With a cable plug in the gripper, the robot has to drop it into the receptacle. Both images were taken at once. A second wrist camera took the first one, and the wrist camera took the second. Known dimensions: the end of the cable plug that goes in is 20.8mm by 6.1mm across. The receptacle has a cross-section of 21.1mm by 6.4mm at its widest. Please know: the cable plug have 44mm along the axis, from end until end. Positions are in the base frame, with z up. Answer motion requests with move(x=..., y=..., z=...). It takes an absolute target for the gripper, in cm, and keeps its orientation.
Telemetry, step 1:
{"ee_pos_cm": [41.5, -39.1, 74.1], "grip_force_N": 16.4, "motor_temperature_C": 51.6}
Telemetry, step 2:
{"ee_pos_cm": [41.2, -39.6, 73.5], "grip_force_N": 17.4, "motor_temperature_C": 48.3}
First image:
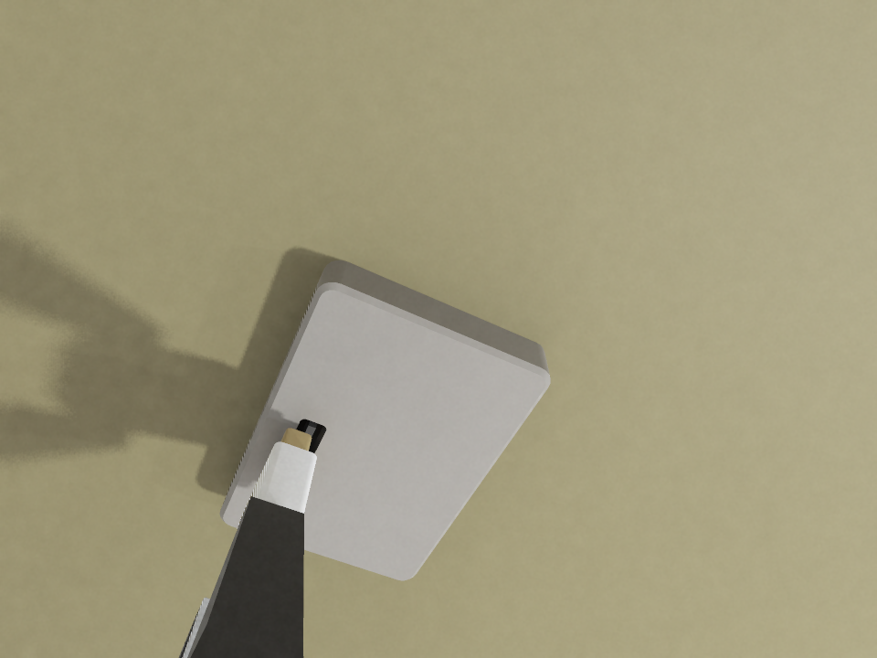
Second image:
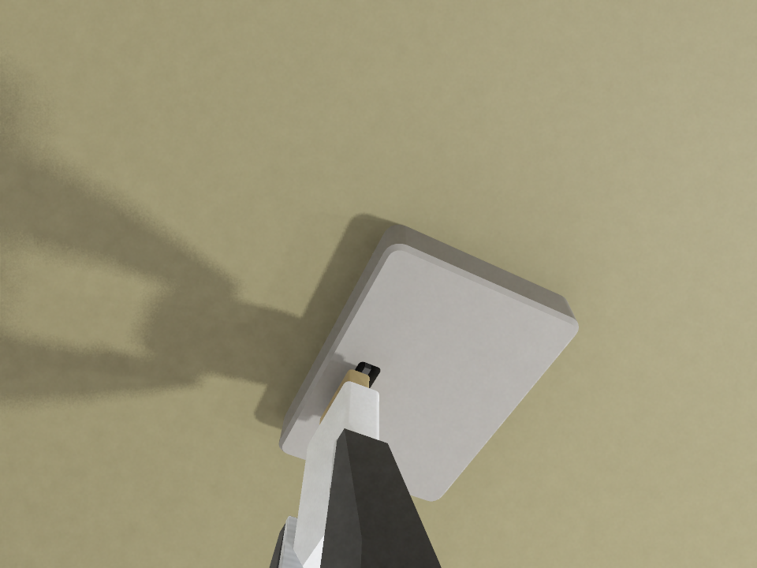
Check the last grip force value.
17.4 N
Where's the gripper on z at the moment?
73.5 cm
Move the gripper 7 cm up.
move(x=41.2, y=-39.6, z=80.5)
